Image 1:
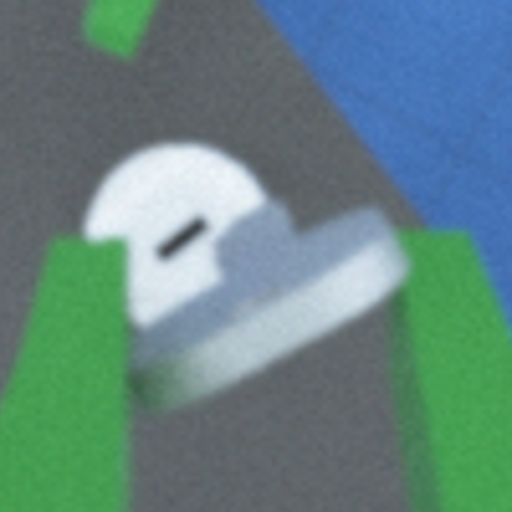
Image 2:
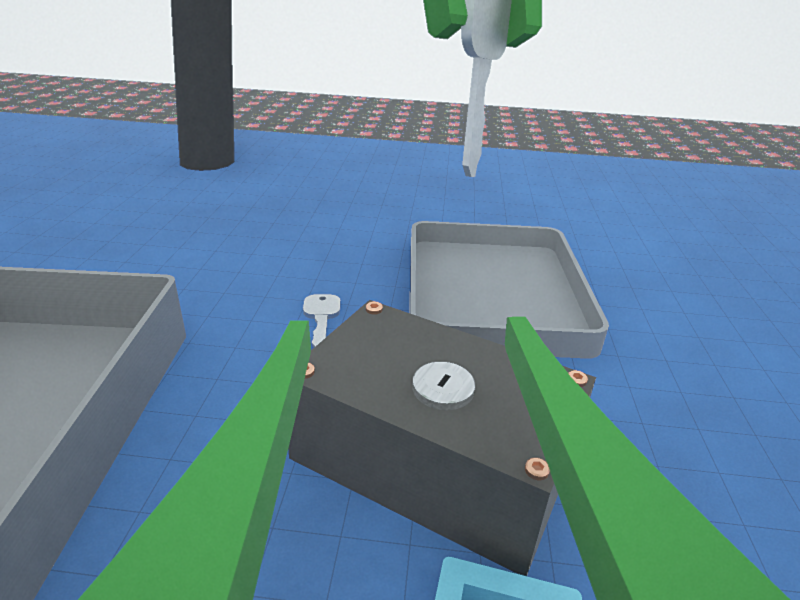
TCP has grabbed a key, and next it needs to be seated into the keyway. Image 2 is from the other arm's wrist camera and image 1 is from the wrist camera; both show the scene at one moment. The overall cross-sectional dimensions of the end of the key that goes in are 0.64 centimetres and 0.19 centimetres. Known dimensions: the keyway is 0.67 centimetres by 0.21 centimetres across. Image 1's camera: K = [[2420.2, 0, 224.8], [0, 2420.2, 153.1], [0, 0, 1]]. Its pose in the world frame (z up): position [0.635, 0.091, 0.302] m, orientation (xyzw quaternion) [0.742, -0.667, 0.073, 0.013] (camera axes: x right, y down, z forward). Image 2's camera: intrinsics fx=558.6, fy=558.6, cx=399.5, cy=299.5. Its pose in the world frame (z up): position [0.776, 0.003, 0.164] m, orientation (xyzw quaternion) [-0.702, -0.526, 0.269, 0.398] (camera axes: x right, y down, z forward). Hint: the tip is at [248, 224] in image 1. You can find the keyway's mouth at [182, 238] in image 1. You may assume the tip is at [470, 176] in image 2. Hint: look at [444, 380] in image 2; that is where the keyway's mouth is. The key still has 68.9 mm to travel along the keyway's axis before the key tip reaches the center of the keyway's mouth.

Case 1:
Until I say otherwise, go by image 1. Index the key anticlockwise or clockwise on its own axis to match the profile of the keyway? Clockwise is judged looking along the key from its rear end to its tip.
Anticlockwise

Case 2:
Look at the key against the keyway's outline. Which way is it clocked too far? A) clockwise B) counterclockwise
A

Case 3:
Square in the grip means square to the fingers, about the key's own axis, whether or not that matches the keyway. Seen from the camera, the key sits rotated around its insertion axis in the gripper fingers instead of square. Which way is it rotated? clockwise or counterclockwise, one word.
counterclockwise

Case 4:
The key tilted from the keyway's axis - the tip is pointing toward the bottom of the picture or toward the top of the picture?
Up

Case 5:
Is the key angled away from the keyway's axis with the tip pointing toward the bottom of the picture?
No

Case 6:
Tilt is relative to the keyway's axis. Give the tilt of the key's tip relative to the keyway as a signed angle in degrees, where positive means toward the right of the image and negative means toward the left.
+6.2°

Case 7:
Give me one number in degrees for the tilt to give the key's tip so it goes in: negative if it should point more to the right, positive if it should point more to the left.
+6.2°

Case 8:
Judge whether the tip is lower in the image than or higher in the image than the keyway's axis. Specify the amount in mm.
2 mm lower

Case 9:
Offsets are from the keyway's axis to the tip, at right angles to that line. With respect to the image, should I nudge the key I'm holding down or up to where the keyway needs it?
up

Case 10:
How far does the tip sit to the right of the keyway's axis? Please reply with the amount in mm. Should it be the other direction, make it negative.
-2

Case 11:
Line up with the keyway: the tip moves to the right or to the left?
Right

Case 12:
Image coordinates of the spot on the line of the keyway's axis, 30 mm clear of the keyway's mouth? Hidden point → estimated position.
[216, 225]

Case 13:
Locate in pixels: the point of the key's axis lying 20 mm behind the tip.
[255, 263]

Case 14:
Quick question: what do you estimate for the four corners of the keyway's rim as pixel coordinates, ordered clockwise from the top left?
[151, 249], [200, 212], [212, 228], [163, 265]

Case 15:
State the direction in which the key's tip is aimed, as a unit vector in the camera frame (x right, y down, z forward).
[-0.02, -0.11, 0.99]

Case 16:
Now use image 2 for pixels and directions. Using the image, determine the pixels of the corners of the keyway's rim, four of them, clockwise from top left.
[445, 373], [451, 376], [442, 387], [436, 385]

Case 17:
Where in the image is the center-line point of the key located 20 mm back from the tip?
[478, 96]

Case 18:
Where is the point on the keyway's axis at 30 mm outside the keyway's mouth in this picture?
[452, 304]

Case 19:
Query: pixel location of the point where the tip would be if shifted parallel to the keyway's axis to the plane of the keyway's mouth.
[447, 375]

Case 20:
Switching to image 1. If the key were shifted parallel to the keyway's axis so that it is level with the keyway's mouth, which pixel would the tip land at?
[161, 255]

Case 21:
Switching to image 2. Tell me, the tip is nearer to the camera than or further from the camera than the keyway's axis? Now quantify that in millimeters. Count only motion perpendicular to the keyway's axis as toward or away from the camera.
3 mm further

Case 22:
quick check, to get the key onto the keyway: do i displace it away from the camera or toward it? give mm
toward the camera, 3 mm

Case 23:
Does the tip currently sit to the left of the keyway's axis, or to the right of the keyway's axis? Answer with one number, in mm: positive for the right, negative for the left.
1

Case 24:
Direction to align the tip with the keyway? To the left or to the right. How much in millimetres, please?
1 mm left
